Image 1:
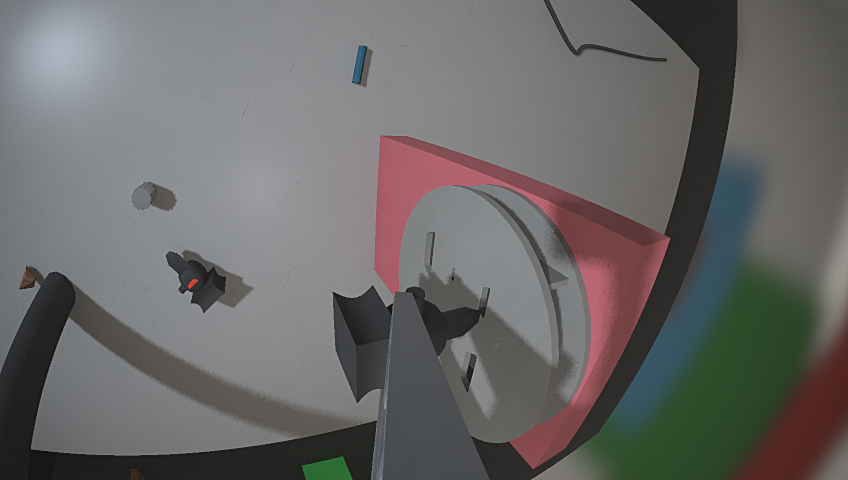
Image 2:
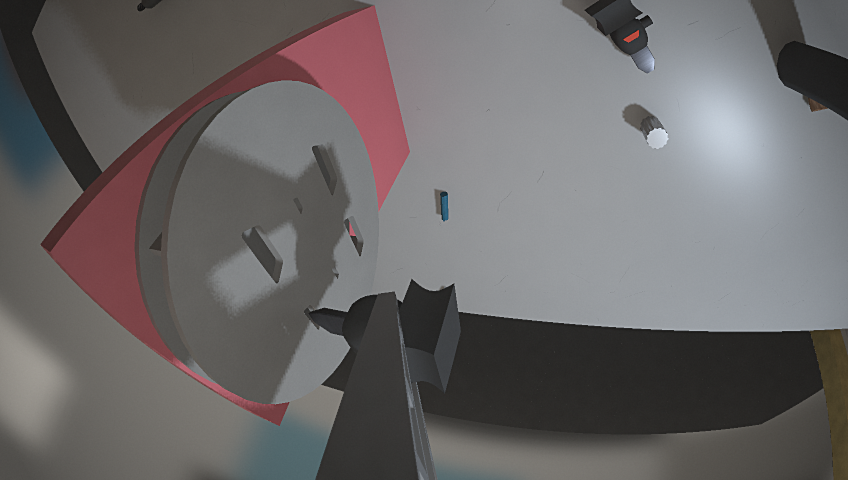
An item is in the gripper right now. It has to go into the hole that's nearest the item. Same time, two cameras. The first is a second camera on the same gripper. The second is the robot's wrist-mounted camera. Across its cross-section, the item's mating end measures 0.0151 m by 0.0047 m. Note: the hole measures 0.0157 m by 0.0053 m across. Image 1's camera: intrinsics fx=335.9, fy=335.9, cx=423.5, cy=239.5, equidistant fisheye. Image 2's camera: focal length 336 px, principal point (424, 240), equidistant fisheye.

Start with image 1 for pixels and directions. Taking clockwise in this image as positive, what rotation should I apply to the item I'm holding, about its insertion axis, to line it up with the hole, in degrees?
-4°
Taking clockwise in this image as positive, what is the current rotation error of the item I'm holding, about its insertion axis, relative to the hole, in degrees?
+4°
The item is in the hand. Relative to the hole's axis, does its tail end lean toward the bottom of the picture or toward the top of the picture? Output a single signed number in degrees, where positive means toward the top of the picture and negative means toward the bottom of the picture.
0
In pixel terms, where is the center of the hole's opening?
(483, 300)
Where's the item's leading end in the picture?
(478, 315)
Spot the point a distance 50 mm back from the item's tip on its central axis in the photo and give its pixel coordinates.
(368, 343)
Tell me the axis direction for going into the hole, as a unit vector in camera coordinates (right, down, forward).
[0.89, -0.11, 0.45]
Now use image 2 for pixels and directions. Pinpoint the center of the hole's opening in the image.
(313, 316)
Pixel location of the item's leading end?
(312, 316)
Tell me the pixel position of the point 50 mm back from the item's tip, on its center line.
(424, 337)
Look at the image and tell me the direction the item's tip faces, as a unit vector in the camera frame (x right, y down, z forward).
[-0.95, -0.07, 0.30]
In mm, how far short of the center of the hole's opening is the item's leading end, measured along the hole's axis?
3 mm
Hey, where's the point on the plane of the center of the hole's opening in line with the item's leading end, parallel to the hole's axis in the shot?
(306, 314)
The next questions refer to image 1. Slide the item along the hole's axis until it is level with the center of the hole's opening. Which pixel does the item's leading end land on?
(484, 314)
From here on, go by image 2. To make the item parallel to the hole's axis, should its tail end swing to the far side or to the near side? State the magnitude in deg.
0°
